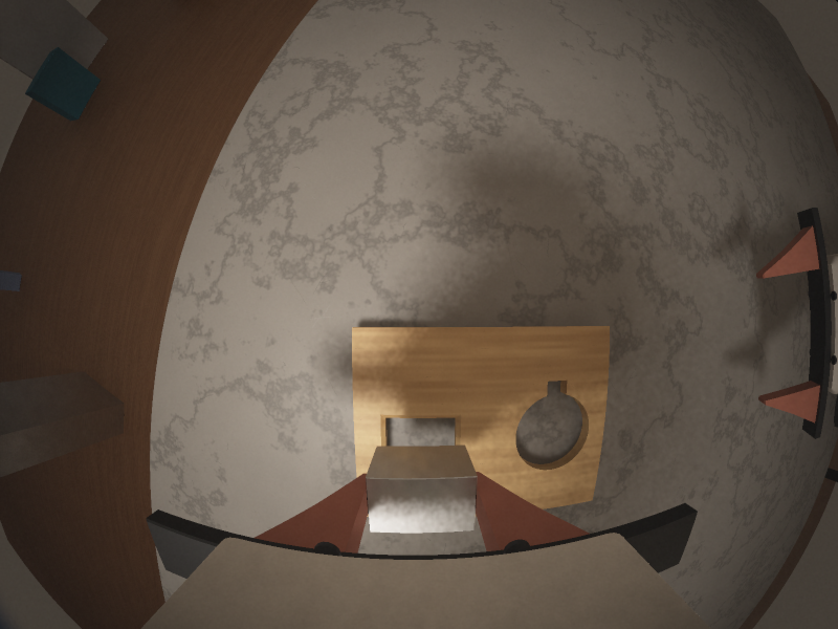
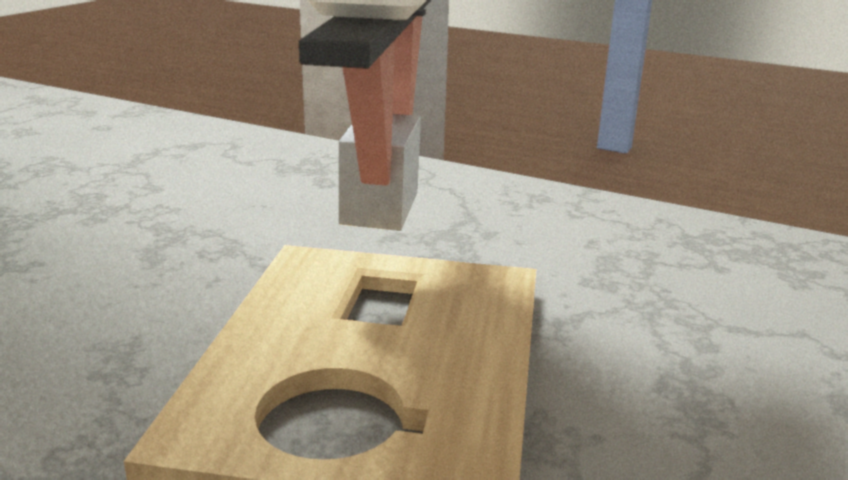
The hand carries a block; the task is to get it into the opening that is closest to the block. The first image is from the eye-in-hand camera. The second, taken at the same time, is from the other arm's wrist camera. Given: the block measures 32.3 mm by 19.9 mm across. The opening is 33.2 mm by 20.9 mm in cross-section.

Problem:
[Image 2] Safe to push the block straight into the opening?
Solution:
Yes. It's lined up and straight, so slide it straight in.

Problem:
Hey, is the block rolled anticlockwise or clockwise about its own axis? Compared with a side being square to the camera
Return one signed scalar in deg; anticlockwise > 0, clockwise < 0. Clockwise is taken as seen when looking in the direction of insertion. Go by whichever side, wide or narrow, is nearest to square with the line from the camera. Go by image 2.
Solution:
-11

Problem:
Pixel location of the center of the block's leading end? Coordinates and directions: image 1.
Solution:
[421, 470]

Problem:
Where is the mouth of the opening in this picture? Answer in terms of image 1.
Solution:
[420, 440]

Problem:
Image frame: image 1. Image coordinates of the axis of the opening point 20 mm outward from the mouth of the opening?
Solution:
[421, 456]

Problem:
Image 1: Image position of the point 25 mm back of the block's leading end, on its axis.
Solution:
[421, 503]

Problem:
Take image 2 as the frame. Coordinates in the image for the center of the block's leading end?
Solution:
[380, 208]

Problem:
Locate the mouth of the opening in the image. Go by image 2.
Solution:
[380, 295]

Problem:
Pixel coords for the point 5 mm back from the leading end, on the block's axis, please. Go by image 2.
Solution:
[380, 194]

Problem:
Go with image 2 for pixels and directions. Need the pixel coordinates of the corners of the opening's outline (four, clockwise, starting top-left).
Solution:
[361, 270], [417, 276], [400, 322], [338, 316]

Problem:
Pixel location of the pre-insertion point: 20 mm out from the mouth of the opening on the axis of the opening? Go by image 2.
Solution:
[380, 243]

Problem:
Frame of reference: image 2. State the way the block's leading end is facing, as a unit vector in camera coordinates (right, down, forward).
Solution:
[-0.04, 0.90, 0.43]

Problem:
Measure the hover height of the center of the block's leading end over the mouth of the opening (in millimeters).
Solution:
33 mm

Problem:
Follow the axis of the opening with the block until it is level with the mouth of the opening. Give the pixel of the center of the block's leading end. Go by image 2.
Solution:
[380, 295]

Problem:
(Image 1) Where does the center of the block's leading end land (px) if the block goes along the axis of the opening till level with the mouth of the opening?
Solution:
[420, 440]
